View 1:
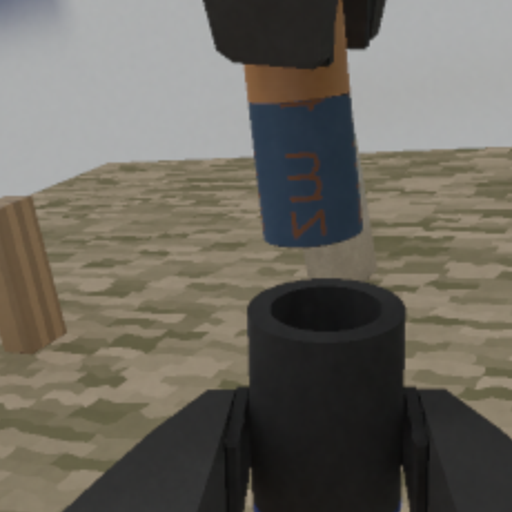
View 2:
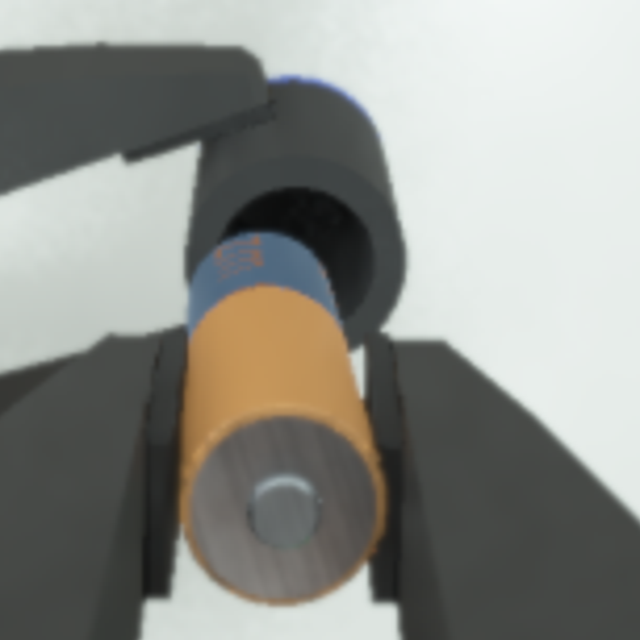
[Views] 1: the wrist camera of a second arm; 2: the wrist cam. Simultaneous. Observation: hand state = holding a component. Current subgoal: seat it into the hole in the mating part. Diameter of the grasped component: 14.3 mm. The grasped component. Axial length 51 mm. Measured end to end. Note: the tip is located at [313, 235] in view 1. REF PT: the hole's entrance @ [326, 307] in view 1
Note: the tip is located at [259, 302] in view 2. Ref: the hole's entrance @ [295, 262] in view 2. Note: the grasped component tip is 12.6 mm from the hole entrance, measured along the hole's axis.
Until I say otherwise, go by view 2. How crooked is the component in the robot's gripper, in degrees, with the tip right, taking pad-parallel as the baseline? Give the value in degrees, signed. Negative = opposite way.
-3
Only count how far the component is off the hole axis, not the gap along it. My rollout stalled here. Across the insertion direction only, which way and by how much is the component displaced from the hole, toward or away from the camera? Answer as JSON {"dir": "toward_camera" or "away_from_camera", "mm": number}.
{"dir": "toward_camera", "mm": 0.8}
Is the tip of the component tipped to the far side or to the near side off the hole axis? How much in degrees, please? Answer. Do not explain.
6° to the far side
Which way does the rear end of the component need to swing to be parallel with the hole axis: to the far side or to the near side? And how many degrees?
6° to the far side
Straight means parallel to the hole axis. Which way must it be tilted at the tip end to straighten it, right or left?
right
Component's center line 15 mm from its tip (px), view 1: [302, 131]
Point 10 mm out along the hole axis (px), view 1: [326, 244]
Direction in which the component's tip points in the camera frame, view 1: [0.10, 0.98, 0.19]
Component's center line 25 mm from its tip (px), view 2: [269, 386]
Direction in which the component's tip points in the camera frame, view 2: [-0.05, -0.04, 1.00]
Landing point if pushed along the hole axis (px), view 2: [260, 256]
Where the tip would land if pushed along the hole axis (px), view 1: [314, 316]
